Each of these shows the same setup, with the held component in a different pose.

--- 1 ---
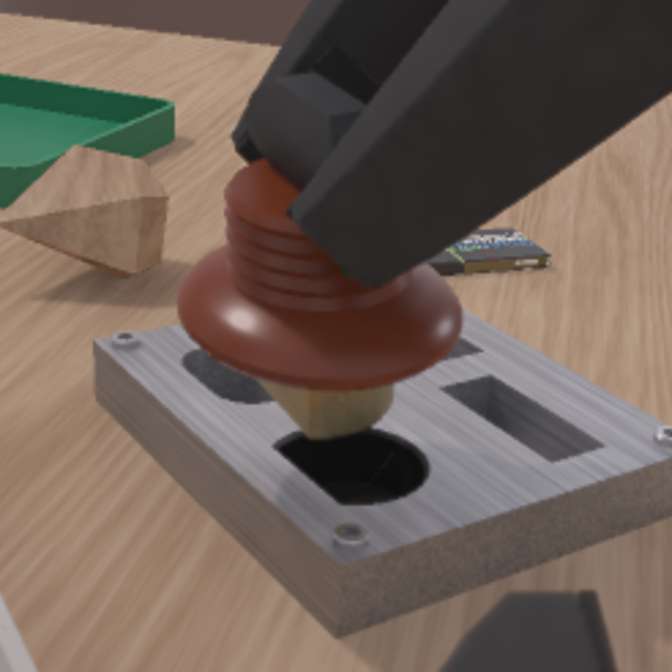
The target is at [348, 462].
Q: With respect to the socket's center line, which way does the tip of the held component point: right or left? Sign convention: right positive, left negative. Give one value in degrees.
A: 2

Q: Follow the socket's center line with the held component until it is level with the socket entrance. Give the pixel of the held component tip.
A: [316, 456]

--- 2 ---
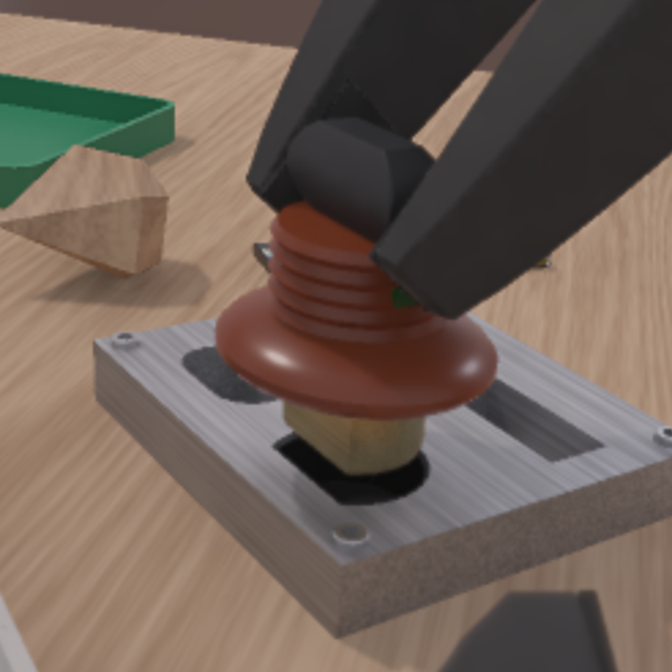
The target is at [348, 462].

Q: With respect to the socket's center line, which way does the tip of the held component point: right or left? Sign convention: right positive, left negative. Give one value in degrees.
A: 0

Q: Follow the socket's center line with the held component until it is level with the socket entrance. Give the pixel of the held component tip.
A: [348, 462]

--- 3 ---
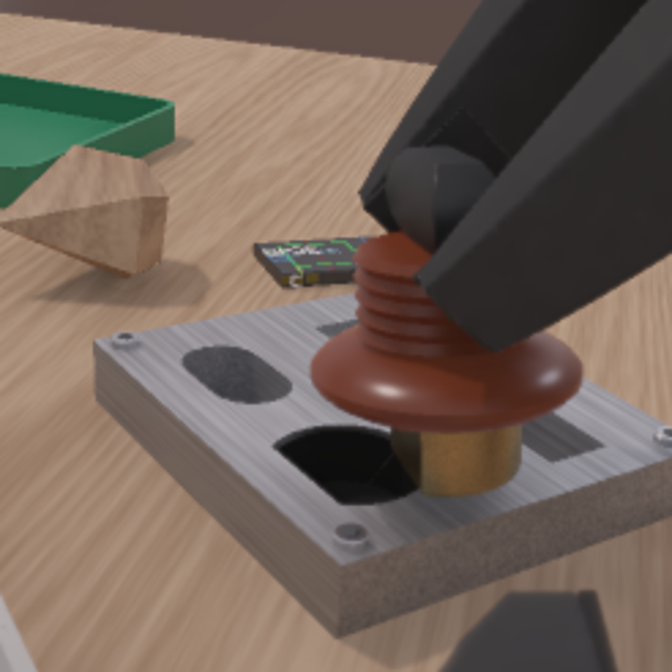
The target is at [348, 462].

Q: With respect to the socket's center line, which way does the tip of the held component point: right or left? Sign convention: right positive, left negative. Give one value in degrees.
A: 6

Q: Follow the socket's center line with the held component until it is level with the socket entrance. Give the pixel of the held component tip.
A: [446, 478]

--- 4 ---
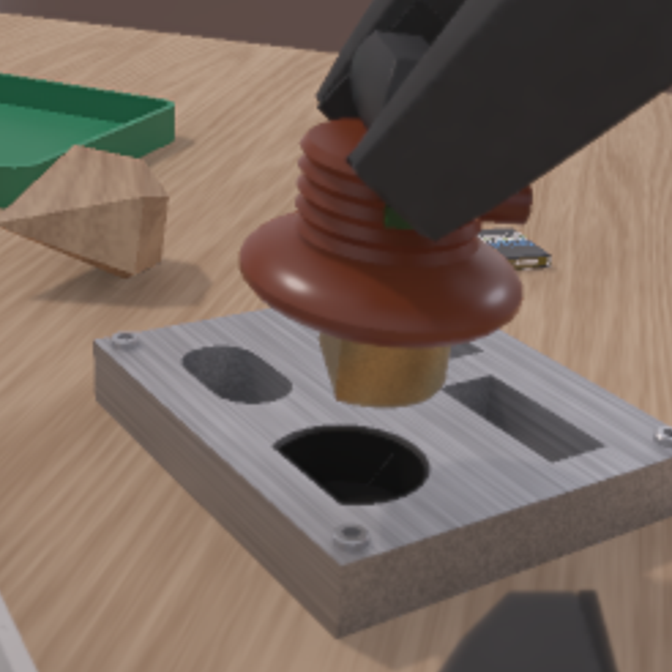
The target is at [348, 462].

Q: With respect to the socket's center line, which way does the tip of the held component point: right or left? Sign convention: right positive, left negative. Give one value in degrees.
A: -3

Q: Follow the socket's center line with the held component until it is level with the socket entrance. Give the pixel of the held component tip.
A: [362, 472]
